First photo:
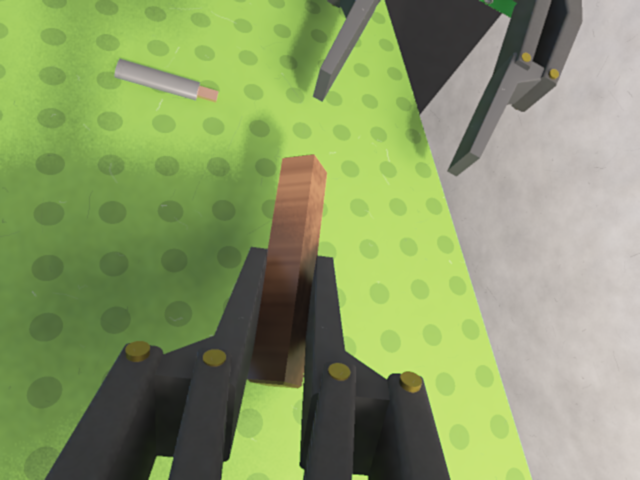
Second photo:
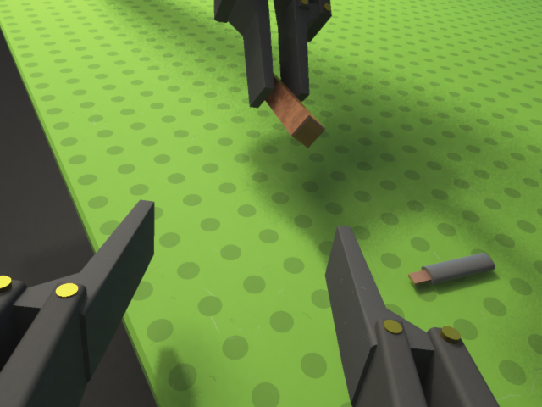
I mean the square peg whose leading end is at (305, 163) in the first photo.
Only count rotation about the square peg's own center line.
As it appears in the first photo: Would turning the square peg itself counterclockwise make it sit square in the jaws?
no
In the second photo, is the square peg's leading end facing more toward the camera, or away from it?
toward
